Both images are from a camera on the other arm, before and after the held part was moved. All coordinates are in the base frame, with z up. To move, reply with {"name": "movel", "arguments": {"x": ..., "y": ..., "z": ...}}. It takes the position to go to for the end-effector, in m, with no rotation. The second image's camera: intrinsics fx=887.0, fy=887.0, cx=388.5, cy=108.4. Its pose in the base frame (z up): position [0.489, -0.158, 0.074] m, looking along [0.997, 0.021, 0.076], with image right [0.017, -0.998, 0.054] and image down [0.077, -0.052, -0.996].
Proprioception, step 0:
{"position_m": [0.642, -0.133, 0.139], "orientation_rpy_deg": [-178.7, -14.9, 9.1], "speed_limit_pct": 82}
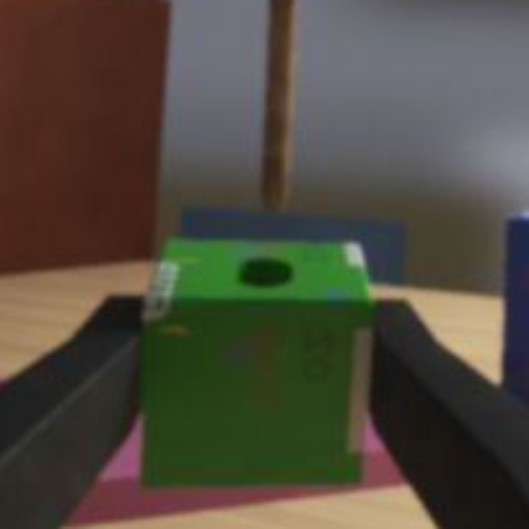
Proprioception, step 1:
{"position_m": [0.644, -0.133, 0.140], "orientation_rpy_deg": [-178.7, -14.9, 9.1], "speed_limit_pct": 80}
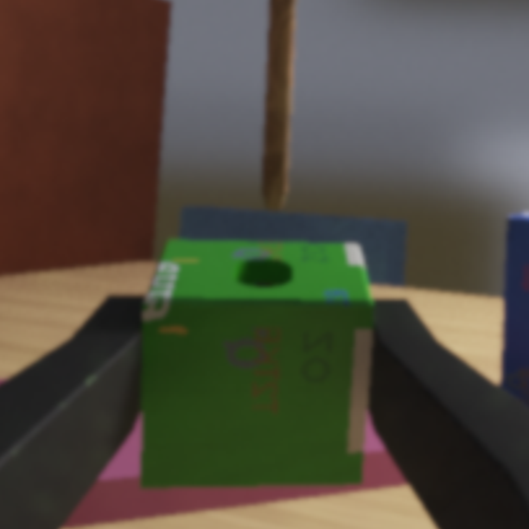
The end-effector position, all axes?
[0.644, -0.133, 0.140]
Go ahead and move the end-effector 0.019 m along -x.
{"name": "movel", "arguments": {"x": 0.625, "y": -0.133, "z": 0.140}}
